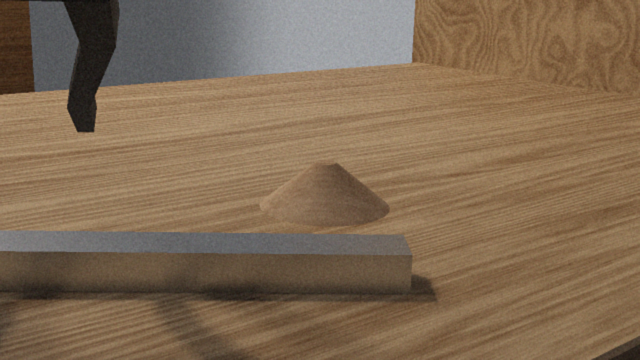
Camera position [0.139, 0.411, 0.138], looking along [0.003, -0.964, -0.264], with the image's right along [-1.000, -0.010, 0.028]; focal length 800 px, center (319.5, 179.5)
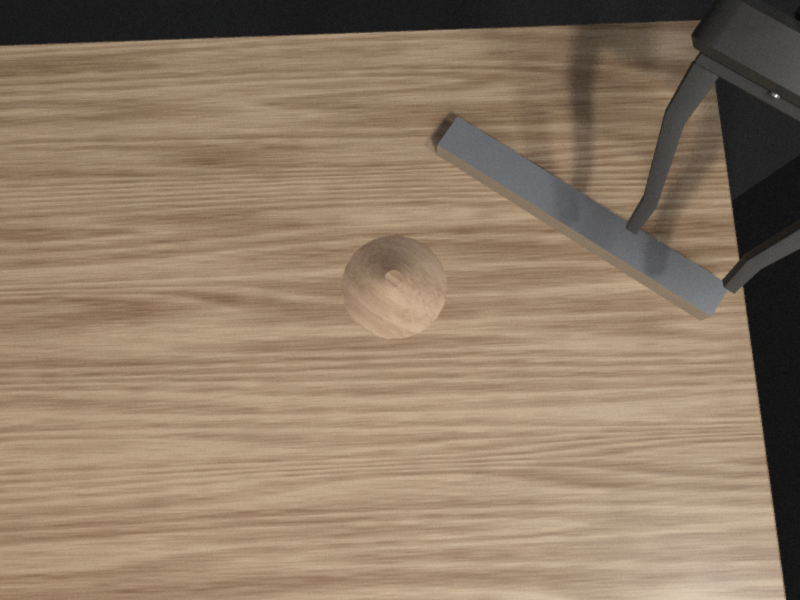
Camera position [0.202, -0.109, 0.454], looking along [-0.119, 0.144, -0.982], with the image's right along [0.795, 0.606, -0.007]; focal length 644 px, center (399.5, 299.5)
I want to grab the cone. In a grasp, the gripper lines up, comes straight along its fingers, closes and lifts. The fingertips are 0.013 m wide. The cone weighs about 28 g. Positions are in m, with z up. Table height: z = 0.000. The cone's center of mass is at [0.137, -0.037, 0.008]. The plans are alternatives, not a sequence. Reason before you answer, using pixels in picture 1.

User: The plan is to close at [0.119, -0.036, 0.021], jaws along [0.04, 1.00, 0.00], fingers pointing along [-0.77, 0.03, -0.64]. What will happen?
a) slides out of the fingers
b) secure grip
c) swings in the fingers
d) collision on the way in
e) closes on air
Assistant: Open fingertips: [357, 185] and [358, 159]
Their height above the table: 0.021 m
Way in: clear.
The fingers overlap it by 0.015 m from their tips.
They meet a corner or a slope.
That's too steep for friction to hold.
Answer: a

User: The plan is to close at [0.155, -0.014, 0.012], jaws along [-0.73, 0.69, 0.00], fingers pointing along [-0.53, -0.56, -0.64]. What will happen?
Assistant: Open fingertips: [256, 184] and [332, 208]
Their height above the table: 0.012 m
Way in: clear.
Between the pads: nothing. They close 0.002 m short of it.
Answer: The fingers miss it, and close on air.
